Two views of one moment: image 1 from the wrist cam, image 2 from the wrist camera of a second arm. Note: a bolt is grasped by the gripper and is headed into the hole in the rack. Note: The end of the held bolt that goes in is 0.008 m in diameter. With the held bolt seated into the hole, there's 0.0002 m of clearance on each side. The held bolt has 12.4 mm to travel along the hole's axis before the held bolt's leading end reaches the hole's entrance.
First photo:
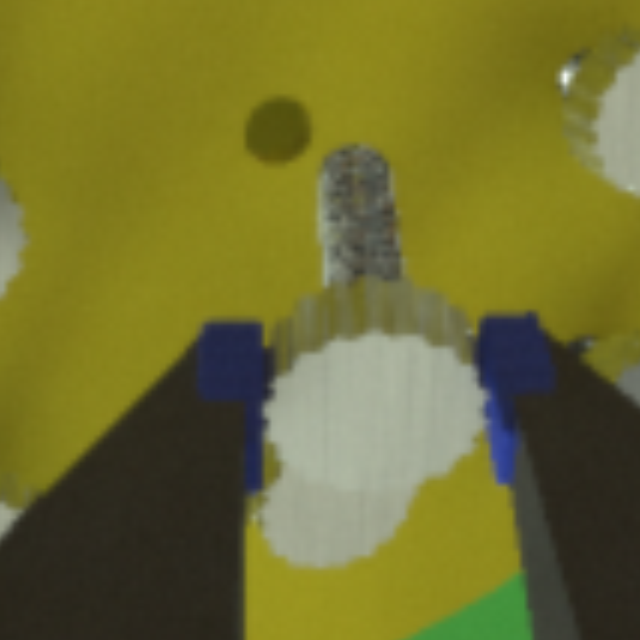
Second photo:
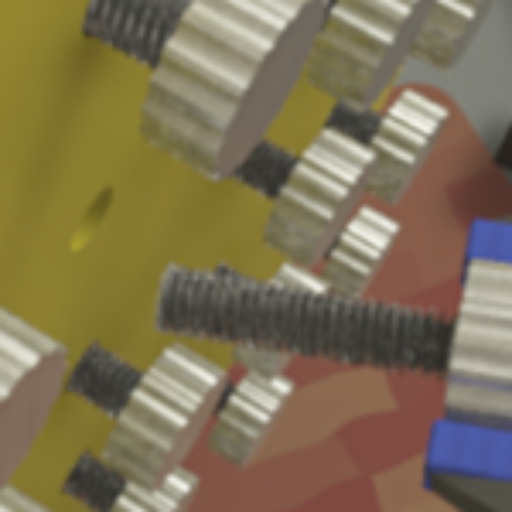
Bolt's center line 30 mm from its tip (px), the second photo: (439, 345)
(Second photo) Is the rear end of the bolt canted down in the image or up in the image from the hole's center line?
Up
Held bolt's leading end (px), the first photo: (354, 172)
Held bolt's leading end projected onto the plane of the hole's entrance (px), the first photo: (316, 137)
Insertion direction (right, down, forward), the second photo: [-0.82, -0.51, 0.26]
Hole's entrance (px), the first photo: (278, 131)
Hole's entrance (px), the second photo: (92, 218)
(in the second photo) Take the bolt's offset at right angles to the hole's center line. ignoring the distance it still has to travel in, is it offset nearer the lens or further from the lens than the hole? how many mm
nearer the lens, 3.3 mm
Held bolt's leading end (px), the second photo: (163, 298)
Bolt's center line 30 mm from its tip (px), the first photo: (370, 347)
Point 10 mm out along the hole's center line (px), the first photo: (306, 159)
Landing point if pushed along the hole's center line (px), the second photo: (70, 241)
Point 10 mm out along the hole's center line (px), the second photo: (166, 262)
